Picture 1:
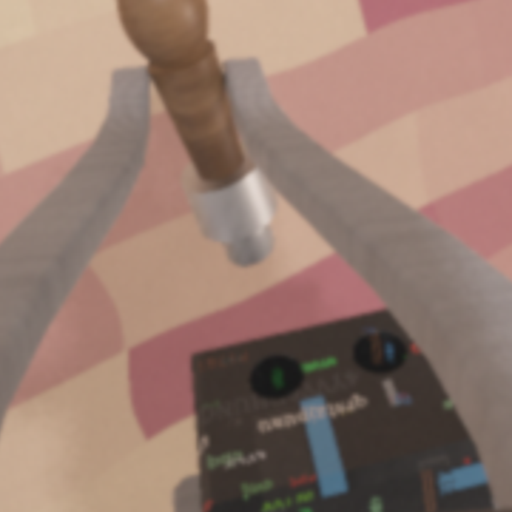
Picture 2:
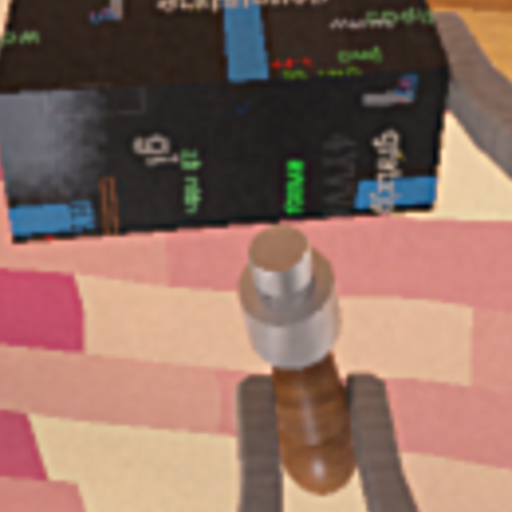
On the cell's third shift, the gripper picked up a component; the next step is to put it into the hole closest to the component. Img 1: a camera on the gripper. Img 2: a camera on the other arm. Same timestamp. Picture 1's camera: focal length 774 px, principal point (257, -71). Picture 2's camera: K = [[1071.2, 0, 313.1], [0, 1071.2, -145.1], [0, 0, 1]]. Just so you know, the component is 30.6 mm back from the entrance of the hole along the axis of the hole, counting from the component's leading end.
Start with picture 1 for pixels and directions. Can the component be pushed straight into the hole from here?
No. Swing the component's rear end 9° right, pivoting on its tip. Move the component 0.05 cm right and 0.09 cm to the far side. Then push it straight in.
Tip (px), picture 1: (251, 249)
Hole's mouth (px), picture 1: (276, 375)
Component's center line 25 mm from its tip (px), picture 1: (210, 137)
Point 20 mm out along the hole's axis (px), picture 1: (262, 292)
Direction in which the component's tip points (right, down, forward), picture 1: [0.30, 0.92, 0.25]
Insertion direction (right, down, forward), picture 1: [0.15, 0.96, 0.24]
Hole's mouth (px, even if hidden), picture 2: (276, 93)
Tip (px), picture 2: (278, 247)
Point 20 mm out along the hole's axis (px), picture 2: (274, 194)
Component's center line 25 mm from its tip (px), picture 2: (299, 348)
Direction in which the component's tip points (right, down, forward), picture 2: [-0.13, -0.86, -0.50]
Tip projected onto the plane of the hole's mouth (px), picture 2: (280, 97)
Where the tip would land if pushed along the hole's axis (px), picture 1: (274, 380)
